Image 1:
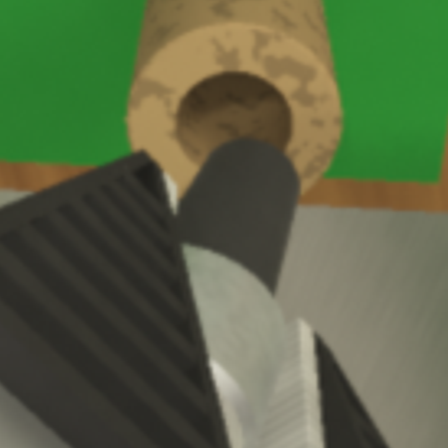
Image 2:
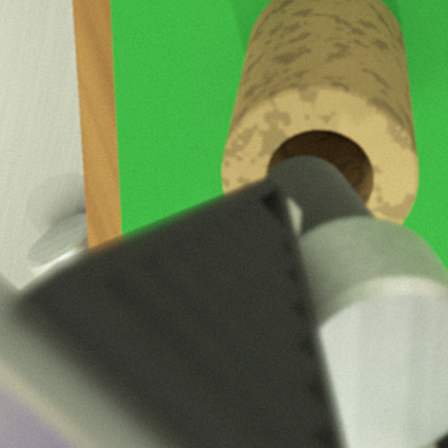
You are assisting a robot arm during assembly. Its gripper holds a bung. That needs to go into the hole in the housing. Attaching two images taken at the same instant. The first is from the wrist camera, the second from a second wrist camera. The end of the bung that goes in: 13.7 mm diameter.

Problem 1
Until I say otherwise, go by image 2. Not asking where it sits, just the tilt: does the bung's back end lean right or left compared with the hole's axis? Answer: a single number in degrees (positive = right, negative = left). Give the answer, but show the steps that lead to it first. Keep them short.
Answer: Tip at (301, 200)
30 mm back along its center line: (362, 323)
If it were straight, that would be at (289, 346)
The difference has a component of 71.2 px right
At about 10.33 px/mm, that's 71.2 / 10.33 = 6.9 mm
Its back end leans asin(6.9 / 30) = 13° that way, so its tip points left
Answer: 13

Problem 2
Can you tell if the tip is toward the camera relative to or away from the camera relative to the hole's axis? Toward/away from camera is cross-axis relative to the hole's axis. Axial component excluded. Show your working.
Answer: Image 2: tip at (301, 200), hole at (319, 178)
Image 1: tip at (251, 181), hole at (233, 125)
Let g be the gap along the axis, d the offset away from image 2's camera, and s the offset to the right in image 2
s ≈ -2.1 mm
In image 2 it looks 2.7 mm out along the axis: 0.46 g + 0.89 d + 0.01 s = 2.7
In image 1 it looks 6.3 mm out along the axis: 0.44 g - 0.9 d - 0.07 s = 6.3
Solving: g = 9.8 mm, d = -2.0 mm
Answer: Toward

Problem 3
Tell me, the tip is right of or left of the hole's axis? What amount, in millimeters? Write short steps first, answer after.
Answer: Tip at (301, 200), hole at (319, 178)
Gap along the axis ≈ 9.9 mm
Pushed straight in, it lands at (304, 163)
Its miss has a component of 16.3 px left
Scale that way ≈ 7.84 px/mm
Offset = 16.3 / 7.84 = 2.1 mm
Answer: Left, 2.1 mm

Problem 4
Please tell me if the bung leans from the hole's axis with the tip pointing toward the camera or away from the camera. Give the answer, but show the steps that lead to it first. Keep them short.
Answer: Tip at (301, 200)
30 mm back along its center line: (362, 323)
If it were straight, that would be at (289, 346)
The difference has a component of 22.7 px toward the camera
At about 8.53 px/mm, that's 22.7 / 8.53 = 2.7 mm
Its back end leans asin(2.7 / 30) = 5° that way, so its tip points away from the camera
Answer: Away

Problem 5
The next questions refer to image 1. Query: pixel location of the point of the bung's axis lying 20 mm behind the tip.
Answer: (205, 287)

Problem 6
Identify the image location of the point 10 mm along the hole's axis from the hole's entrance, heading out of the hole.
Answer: (233, 164)

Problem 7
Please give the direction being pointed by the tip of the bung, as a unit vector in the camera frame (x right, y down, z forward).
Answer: [0.27, -0.55, 0.79]

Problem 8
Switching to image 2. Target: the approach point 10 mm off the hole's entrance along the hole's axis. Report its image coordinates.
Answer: (317, 216)

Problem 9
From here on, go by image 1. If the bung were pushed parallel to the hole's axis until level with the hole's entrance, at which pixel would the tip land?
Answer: (250, 142)

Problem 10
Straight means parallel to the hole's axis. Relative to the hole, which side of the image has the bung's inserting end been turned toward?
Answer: Right

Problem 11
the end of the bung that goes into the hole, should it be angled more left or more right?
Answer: left
